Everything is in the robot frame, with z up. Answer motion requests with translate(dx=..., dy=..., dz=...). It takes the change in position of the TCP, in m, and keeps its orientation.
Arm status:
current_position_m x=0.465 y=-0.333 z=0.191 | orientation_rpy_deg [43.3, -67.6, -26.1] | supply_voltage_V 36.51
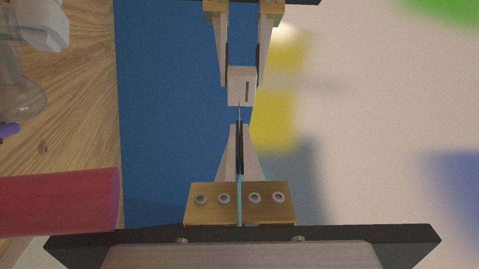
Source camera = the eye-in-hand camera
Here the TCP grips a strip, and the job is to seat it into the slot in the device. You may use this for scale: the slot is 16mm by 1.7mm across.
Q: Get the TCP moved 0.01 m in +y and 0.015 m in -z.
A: translate(dx=0.000, dy=0.010, dz=-0.015)
